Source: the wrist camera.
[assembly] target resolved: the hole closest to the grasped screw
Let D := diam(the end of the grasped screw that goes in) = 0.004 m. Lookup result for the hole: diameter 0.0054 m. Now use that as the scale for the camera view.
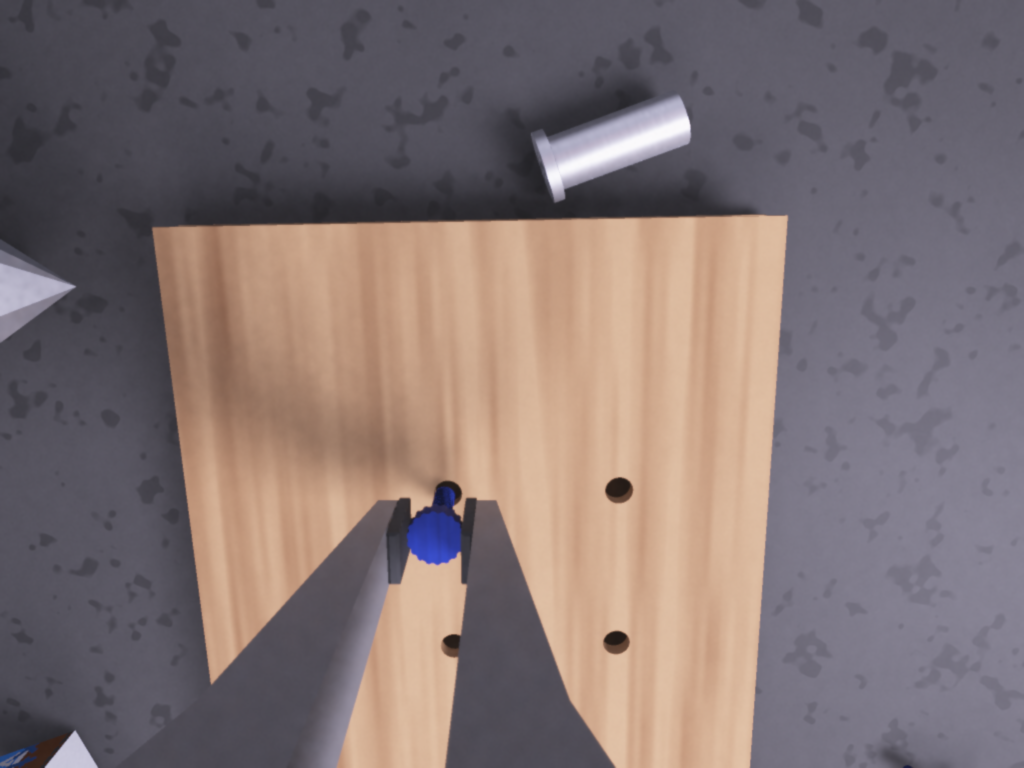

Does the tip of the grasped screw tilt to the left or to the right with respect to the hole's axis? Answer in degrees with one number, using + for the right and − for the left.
0.4
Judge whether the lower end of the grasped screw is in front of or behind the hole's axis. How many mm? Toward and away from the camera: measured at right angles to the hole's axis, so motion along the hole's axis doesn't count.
0.1 mm behind
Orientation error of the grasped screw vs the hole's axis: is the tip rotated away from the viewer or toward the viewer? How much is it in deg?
0.1 degrees toward
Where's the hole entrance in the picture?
(448, 493)
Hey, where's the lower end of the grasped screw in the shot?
(444, 496)
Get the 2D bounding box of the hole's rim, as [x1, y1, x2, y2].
[433, 480, 462, 506]
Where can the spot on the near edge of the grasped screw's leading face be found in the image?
(446, 486)
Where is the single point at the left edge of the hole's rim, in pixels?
(434, 491)
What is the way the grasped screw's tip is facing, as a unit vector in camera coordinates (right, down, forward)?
[0.00, -0.23, 0.97]
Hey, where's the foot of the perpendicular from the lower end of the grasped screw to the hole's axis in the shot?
(447, 495)
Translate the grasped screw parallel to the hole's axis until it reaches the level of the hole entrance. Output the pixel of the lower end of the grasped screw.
(445, 493)
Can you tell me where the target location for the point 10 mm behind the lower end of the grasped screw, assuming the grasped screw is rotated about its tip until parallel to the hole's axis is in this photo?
(440, 518)
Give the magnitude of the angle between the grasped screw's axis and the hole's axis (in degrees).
0.4
